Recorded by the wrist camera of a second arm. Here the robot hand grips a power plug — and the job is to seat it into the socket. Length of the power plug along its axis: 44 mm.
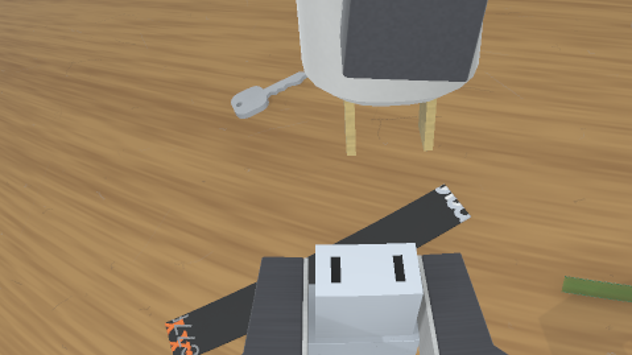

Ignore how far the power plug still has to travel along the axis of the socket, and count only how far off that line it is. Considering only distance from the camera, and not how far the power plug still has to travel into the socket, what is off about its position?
It is too far from the camera
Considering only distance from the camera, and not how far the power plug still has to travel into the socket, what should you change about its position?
Move it closer to the camera
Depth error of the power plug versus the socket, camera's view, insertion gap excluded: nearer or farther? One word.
farther
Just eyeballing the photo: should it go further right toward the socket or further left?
It should go further left.
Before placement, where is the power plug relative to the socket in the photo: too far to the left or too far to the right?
It's too far to the right.
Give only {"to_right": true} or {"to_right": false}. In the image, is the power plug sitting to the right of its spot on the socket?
{"to_right": true}
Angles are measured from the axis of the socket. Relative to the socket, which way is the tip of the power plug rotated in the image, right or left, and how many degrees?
Right, 4 degrees
